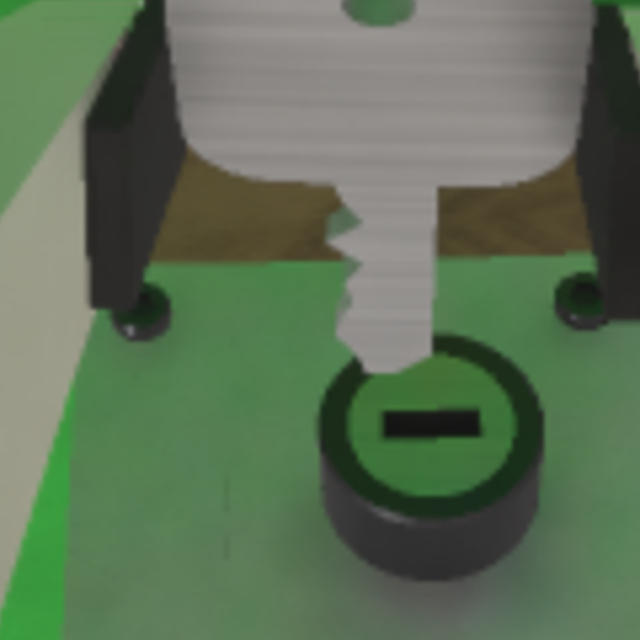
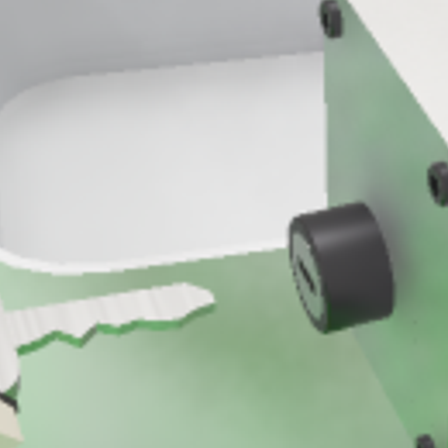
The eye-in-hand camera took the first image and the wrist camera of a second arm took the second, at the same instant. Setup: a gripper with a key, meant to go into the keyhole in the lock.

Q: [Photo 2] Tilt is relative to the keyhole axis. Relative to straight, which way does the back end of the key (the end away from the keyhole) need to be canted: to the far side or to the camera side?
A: Far side
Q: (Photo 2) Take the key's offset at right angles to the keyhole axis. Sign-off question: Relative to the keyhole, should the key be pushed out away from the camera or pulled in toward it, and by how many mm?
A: Out away from the camera, 5 mm
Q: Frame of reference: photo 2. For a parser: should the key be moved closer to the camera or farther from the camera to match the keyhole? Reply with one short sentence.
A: It should be moved farther from the camera.
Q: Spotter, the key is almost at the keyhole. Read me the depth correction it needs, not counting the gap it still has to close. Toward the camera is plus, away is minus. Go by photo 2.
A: -5 mm
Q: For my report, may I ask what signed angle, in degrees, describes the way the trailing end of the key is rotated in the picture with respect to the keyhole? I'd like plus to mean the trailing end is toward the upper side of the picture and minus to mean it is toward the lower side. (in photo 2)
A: +4°
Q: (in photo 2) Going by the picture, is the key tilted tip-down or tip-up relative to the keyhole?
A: tip-down
